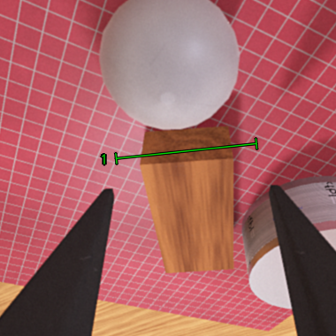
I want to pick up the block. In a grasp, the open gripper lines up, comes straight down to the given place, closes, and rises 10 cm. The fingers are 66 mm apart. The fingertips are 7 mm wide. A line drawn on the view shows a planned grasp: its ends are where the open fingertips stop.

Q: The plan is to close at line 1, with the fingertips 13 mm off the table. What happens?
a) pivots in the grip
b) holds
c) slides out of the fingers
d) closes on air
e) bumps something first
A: b
